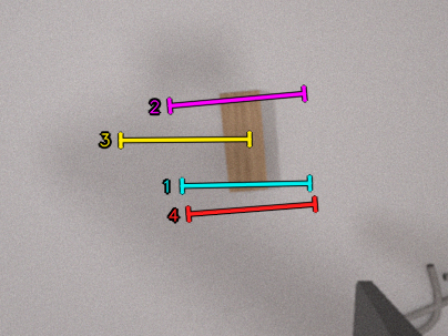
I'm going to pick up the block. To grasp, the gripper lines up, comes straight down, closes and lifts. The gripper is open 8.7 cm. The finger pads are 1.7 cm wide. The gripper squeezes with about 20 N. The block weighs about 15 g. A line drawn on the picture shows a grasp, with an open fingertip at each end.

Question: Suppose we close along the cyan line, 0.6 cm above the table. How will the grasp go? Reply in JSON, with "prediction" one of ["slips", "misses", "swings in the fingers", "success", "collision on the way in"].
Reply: {"prediction": "success"}
